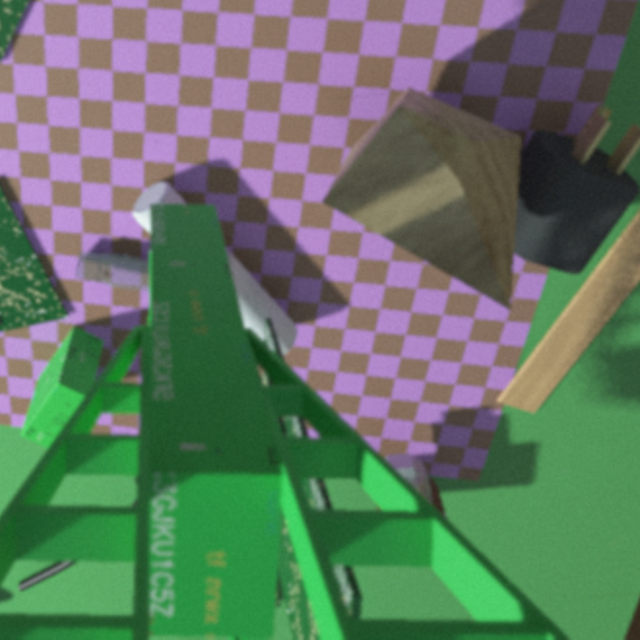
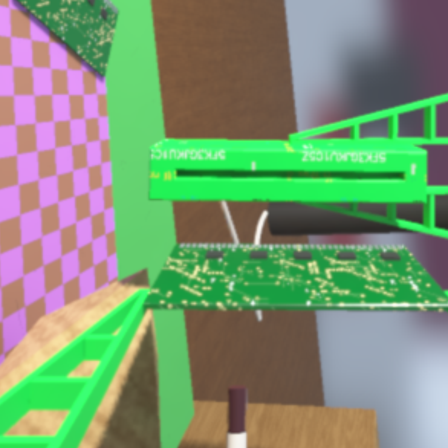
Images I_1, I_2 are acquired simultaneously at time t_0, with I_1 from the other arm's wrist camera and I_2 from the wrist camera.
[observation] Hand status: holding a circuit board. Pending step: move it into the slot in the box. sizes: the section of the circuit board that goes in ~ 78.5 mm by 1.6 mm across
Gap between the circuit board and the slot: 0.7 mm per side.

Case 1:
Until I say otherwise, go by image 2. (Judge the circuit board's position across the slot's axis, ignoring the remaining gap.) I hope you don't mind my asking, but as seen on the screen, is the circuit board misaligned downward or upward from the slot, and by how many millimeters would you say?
Downward, 24 mm
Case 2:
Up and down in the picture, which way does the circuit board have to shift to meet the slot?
Up
